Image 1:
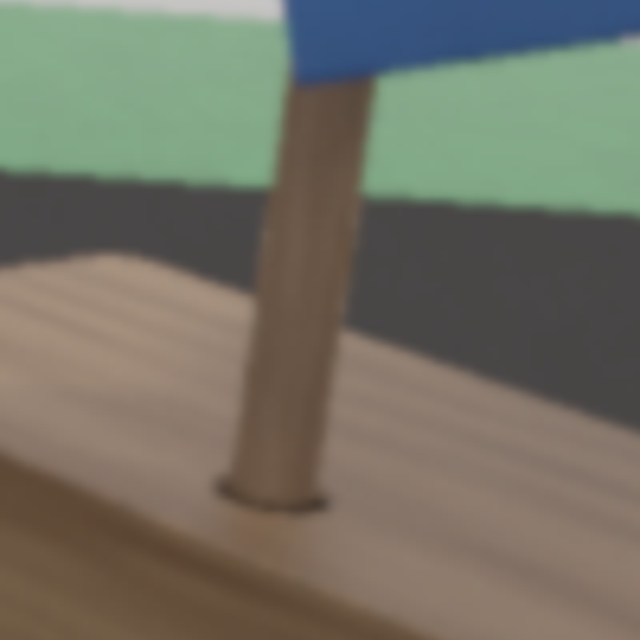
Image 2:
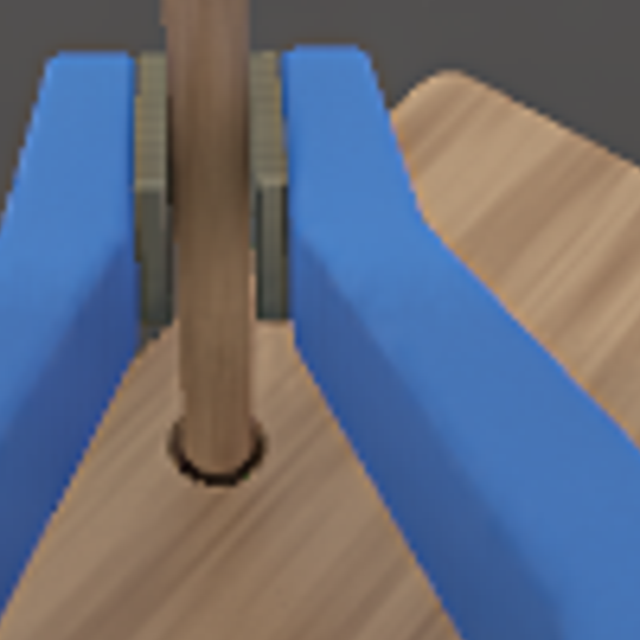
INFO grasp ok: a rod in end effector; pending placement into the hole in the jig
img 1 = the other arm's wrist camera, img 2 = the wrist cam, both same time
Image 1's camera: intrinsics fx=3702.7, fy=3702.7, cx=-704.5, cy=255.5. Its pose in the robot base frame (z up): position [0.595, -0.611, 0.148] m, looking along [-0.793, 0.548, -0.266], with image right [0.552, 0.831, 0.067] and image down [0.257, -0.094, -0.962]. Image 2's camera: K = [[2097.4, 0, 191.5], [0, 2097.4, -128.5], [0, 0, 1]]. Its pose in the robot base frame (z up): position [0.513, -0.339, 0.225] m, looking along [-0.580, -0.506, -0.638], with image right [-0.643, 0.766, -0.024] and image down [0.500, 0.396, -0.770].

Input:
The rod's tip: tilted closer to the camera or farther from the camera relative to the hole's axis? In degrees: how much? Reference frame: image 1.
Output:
0 degrees
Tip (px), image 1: (272, 490)
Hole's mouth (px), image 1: (272, 492)
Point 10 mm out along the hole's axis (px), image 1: (291, 357)
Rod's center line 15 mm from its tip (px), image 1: (301, 287)
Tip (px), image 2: (217, 443)
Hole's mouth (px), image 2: (217, 444)
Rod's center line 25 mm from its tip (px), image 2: (212, 259)
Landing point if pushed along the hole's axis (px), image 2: (217, 444)
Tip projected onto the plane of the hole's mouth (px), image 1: (272, 492)
